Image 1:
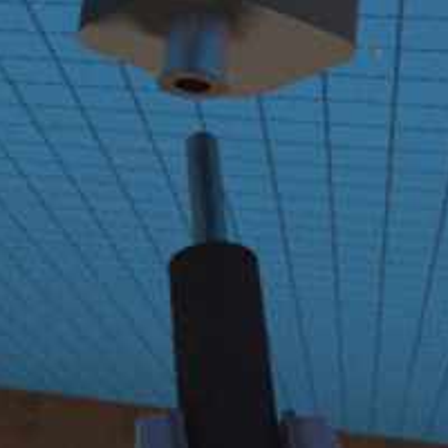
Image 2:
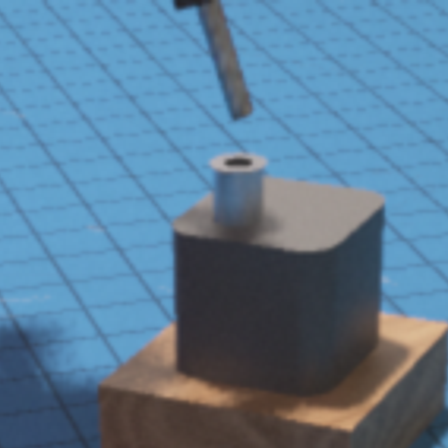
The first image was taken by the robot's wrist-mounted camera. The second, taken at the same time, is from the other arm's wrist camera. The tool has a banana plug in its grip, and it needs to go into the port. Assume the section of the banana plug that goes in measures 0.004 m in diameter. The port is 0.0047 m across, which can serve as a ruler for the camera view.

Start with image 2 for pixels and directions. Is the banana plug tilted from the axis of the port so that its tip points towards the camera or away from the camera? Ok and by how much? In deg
Towards, 7°

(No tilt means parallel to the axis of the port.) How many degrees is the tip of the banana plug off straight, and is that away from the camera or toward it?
7°, toward the camera

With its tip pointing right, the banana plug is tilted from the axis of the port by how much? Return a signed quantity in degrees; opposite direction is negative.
18

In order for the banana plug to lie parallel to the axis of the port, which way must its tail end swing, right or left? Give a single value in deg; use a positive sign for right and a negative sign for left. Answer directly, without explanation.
18

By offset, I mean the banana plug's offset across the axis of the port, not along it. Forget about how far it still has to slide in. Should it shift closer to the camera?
Yes

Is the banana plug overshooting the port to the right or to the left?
right

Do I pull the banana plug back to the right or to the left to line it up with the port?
left
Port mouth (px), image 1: [192, 85]
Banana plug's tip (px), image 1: [201, 137]
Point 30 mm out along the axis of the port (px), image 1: [164, 322]
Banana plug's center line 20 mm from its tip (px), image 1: [214, 279]
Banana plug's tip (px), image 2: [243, 117]
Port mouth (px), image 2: [238, 162]
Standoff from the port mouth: 6.4 mm
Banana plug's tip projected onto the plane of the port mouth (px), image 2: [243, 158]
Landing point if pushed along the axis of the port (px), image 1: [206, 90]
